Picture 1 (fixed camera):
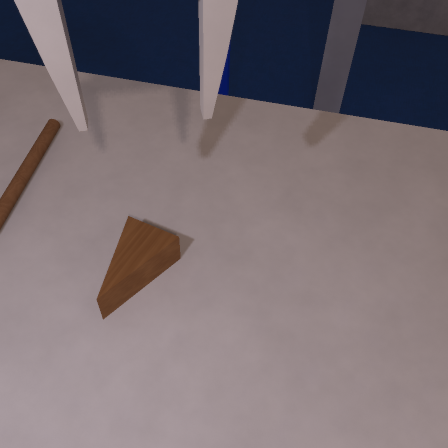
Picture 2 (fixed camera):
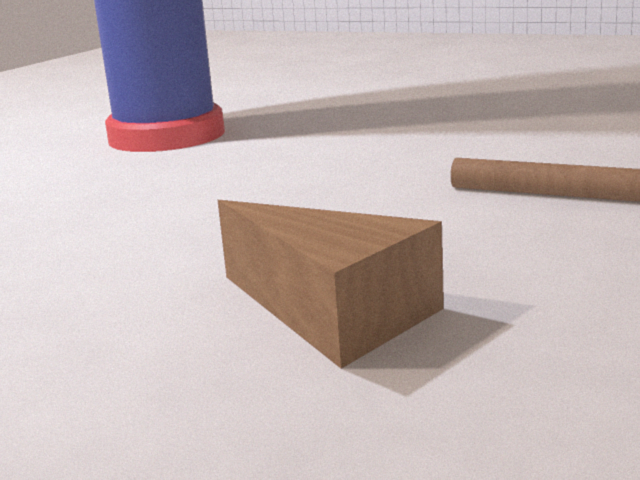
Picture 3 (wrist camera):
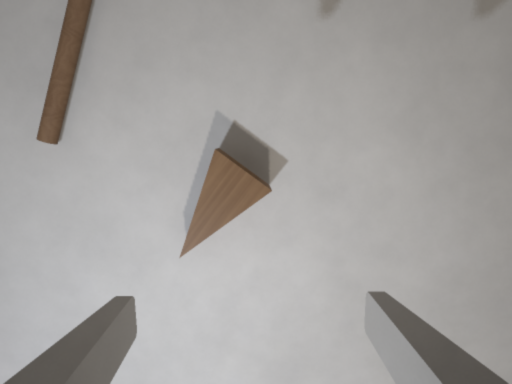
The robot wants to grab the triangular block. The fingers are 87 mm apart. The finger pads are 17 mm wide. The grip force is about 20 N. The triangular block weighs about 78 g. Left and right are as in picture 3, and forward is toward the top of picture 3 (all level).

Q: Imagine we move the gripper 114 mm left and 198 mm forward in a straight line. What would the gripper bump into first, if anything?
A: Nothing
